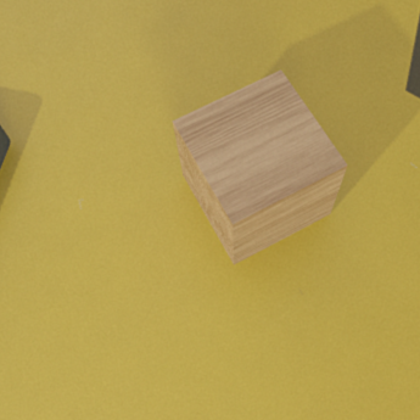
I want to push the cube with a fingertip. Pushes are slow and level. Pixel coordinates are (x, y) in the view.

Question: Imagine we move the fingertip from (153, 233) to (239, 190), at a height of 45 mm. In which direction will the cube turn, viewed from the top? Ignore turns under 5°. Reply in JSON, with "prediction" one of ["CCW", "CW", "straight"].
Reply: {"prediction": "CCW"}
